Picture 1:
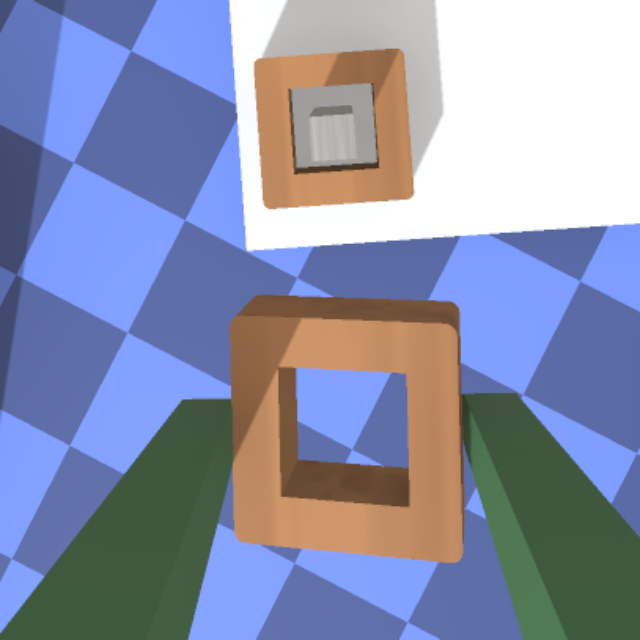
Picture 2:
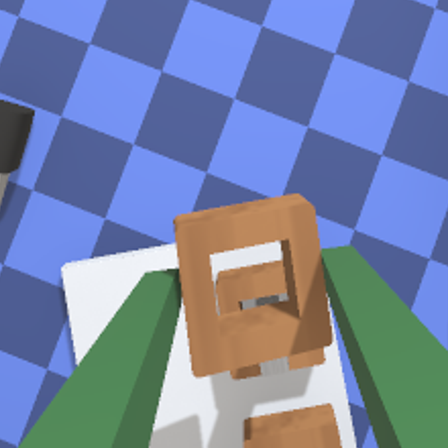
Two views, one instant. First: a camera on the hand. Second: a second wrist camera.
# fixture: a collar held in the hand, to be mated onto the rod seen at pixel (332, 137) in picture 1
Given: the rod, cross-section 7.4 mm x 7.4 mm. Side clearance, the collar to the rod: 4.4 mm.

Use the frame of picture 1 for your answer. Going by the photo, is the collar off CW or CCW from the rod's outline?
It's off 3° CW.
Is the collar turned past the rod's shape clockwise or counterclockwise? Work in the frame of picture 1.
clockwise
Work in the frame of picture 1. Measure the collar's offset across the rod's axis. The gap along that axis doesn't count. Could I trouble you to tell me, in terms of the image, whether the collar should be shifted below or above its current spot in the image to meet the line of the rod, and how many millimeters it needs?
Above, 33.5 mm
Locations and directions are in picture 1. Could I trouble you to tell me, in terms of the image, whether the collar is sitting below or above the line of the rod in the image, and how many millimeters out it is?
Below, 33.5 mm
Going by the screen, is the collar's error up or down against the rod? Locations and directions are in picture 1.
The error is down on the screen.
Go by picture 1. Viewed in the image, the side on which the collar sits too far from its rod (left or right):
Right
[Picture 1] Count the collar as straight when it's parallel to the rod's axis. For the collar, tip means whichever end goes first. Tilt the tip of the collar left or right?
Left
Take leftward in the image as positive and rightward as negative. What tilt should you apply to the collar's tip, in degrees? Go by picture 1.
10°
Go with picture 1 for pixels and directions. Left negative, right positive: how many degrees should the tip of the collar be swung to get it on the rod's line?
-10°
